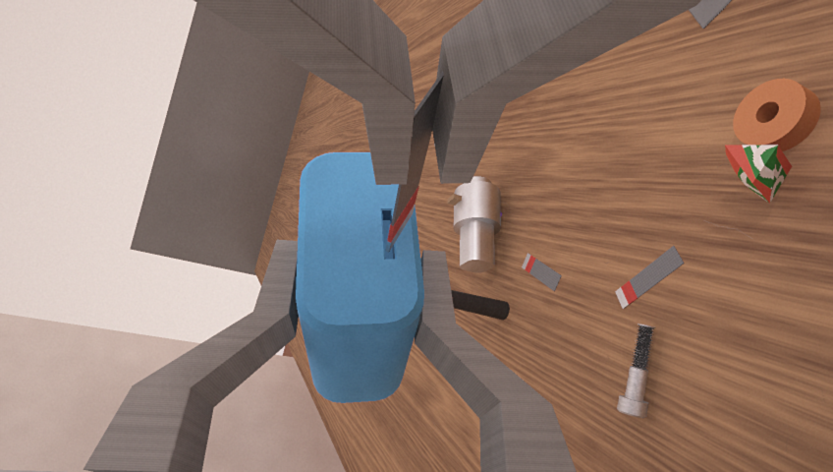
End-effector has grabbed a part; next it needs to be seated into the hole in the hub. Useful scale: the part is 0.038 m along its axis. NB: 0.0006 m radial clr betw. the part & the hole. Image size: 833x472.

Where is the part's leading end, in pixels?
(399, 232)
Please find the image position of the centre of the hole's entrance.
(388, 233)
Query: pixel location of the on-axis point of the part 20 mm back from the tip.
(412, 172)
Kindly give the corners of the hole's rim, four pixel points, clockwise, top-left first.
(382, 209), (391, 209), (395, 258), (385, 258)
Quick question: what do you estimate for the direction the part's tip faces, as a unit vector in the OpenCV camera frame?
[-0.14, 0.50, 0.86]
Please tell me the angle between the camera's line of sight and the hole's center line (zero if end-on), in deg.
32.7
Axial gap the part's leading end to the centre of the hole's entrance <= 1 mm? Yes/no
Yes
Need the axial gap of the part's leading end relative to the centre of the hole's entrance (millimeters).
0.3
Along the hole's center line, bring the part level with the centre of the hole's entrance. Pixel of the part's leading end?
(399, 232)
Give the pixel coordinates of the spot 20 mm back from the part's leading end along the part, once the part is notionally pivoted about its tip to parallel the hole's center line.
(408, 168)
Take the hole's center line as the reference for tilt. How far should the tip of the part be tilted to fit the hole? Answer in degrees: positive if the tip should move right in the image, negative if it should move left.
+2.1°
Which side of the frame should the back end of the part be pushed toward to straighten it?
Left
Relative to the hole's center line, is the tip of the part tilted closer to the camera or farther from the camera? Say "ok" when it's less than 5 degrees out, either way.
ok
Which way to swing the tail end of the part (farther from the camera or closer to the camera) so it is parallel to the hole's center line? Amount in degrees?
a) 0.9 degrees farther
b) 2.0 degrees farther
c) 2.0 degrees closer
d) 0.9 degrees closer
b
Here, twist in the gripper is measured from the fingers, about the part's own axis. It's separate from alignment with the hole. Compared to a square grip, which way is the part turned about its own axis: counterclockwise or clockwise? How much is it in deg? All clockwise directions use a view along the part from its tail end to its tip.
31.3 degrees clockwise
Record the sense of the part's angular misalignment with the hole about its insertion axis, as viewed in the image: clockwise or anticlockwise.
clockwise
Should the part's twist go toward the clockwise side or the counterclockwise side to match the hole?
counterclockwise
